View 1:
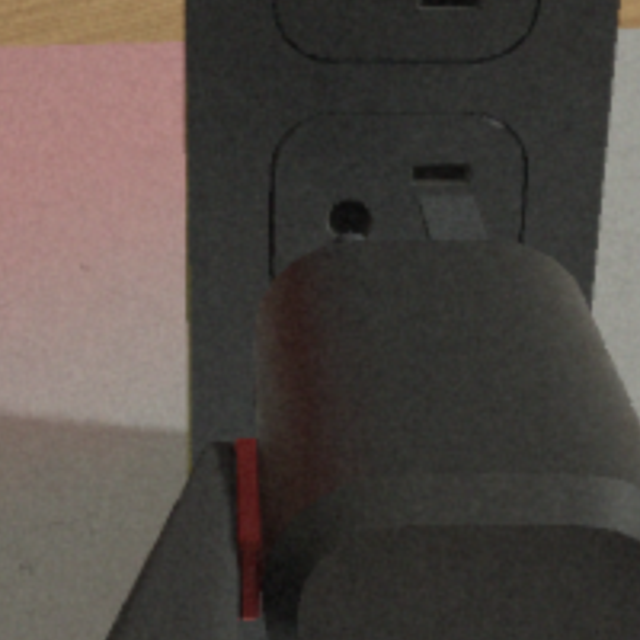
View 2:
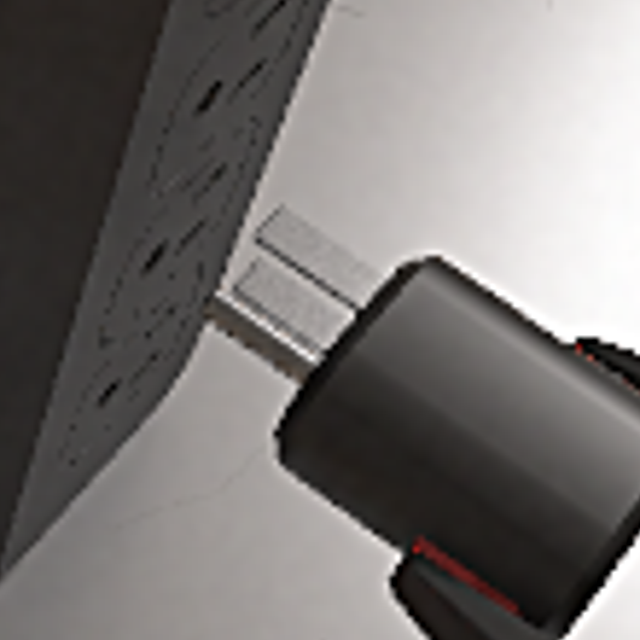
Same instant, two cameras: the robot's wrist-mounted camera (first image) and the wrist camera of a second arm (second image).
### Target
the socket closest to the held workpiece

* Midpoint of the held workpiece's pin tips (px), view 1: (399, 248)
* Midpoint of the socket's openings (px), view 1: (396, 220)
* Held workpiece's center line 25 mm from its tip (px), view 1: (427, 367)
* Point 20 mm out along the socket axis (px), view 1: (417, 304)
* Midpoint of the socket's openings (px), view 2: (178, 233)
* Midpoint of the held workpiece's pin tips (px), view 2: (233, 272)
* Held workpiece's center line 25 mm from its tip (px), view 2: (391, 382)
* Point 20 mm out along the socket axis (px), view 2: (301, 319)
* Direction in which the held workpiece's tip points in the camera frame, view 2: [-0.77, -0.57, 0.30]
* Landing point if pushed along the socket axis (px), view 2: (176, 232)
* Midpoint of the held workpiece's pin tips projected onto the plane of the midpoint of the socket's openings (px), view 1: (390, 212)
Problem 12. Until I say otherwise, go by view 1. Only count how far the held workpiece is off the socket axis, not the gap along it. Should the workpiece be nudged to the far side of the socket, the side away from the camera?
Yes
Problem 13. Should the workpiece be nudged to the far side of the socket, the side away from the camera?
Yes
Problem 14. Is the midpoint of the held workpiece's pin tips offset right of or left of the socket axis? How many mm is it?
0.5 mm left
